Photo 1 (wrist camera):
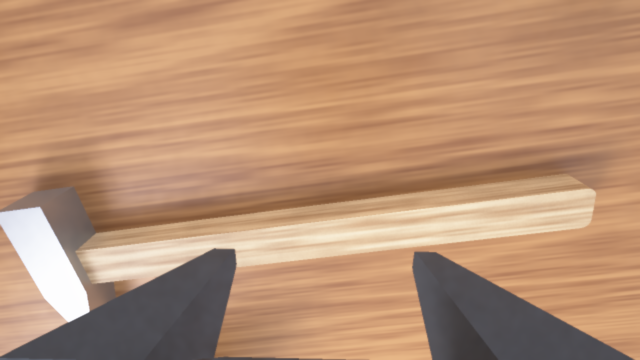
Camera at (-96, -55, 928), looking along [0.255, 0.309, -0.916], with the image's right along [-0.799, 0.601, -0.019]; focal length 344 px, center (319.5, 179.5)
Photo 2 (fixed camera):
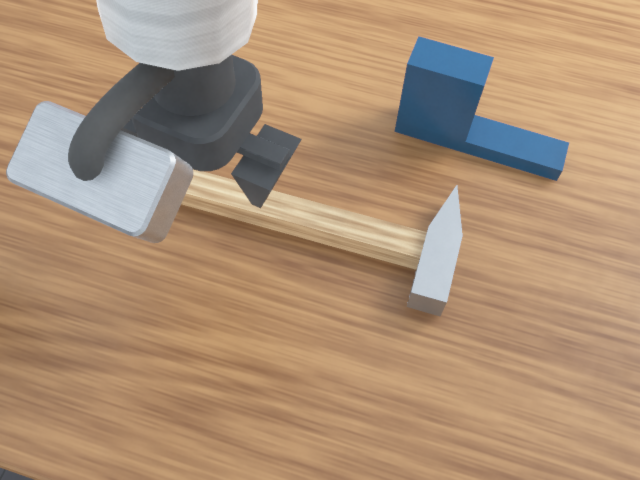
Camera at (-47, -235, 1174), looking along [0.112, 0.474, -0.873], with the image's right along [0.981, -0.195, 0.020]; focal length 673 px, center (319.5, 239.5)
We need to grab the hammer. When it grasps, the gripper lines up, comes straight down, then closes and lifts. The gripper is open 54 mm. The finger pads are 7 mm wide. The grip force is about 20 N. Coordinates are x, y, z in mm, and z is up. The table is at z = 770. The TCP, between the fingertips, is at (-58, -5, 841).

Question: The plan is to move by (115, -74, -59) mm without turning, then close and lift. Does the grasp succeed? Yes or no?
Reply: Yes

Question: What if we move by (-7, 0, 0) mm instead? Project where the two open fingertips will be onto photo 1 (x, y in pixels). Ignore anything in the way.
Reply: (253, 244) and (433, 247)

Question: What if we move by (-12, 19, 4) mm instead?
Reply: (302, 285) and (480, 288)

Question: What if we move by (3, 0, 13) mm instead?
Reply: (215, 291) and (413, 295)

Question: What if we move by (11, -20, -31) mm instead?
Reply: (198, 186) and (341, 188)
